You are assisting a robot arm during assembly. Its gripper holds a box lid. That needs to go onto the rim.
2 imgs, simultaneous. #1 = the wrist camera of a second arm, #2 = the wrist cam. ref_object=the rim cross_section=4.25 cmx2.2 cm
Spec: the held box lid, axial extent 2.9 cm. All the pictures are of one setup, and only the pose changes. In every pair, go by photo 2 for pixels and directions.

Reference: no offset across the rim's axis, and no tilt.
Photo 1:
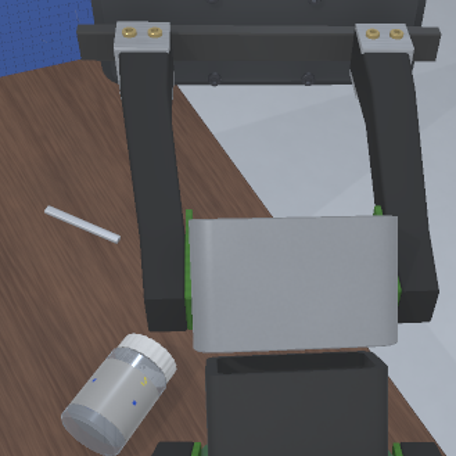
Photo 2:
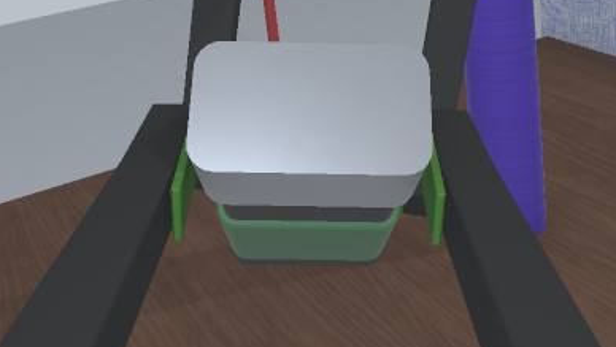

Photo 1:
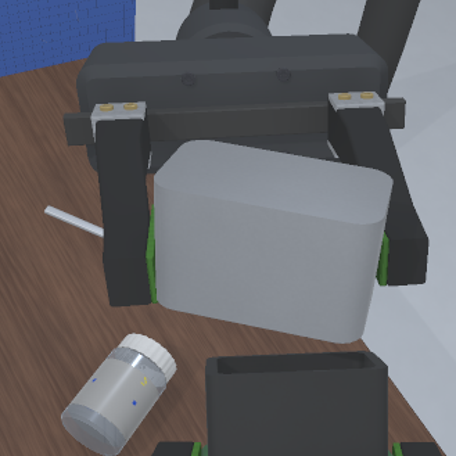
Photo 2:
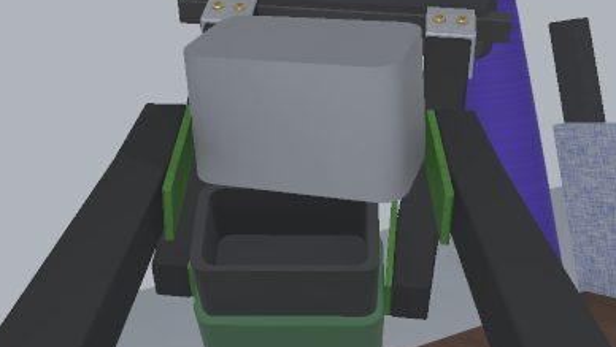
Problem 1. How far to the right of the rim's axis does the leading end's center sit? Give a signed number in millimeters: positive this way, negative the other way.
+6.8
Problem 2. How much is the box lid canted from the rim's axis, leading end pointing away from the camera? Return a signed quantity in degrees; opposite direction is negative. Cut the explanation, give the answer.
-28.2
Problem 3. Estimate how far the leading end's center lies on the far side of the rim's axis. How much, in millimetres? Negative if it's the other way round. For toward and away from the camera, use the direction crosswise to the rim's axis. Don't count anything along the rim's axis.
+4.6
